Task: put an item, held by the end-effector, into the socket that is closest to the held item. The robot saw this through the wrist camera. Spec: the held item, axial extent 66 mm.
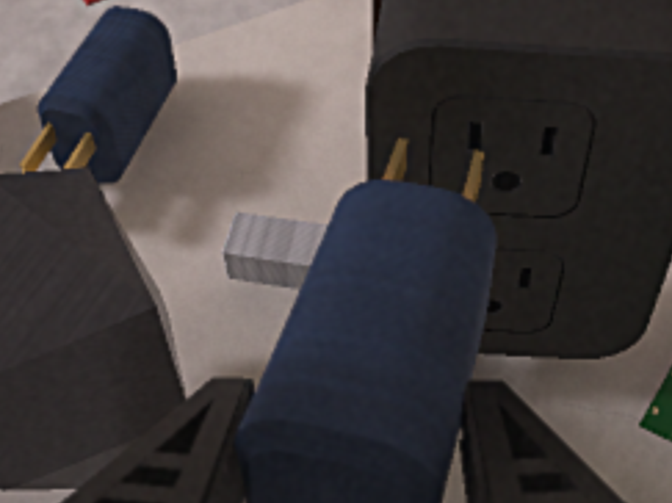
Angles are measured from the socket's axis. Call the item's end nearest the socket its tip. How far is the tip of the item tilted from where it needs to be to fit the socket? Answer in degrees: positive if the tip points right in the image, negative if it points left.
+6.9°

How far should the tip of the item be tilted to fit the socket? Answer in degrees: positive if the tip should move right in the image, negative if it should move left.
-6.9°

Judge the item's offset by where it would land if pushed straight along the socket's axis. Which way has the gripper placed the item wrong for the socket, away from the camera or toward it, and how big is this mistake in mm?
Toward the camera, 2 mm.

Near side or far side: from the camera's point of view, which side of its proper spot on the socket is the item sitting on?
Near side

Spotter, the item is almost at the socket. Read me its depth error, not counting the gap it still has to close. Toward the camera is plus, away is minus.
+2 mm

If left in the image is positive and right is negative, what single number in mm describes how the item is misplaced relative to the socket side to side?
+12 mm

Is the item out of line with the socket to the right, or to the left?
left

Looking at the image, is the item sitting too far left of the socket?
Yes

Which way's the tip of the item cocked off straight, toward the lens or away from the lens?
Away

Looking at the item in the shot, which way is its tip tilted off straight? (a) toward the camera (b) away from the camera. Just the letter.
b
